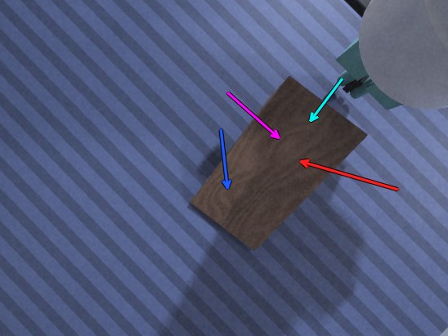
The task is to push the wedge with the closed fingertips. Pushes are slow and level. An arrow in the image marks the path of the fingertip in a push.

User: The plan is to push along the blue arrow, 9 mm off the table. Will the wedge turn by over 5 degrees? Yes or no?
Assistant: Yes
